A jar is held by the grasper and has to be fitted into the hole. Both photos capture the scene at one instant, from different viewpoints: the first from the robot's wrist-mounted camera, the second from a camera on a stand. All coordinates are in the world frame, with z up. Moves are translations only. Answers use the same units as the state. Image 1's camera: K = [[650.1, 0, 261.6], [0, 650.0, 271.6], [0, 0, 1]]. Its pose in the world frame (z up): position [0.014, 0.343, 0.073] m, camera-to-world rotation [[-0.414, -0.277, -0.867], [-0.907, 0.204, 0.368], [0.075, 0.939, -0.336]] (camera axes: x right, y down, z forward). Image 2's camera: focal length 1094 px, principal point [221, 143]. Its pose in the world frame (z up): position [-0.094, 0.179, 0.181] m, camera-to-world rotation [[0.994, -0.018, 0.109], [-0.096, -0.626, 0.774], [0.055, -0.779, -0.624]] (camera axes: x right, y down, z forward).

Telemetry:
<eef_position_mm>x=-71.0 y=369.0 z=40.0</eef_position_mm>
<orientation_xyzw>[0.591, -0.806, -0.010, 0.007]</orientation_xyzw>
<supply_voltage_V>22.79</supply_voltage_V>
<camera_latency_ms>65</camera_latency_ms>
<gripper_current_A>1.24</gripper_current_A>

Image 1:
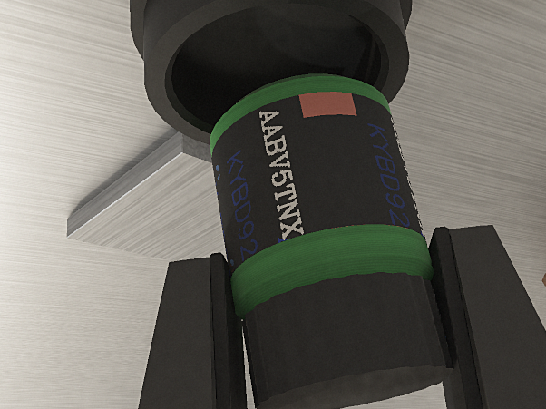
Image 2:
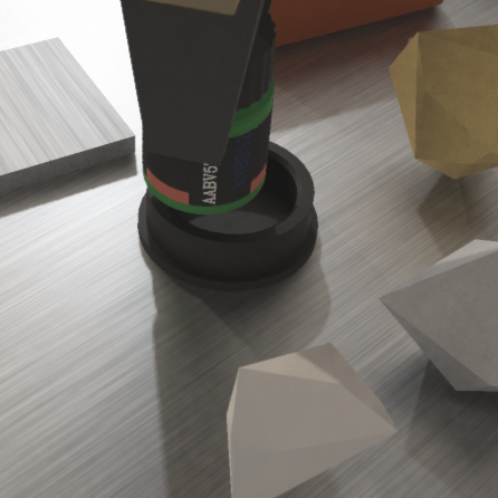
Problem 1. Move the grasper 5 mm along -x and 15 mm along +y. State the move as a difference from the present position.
x=-5.0 y=15.0 z=0.0
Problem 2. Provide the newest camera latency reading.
65 ms
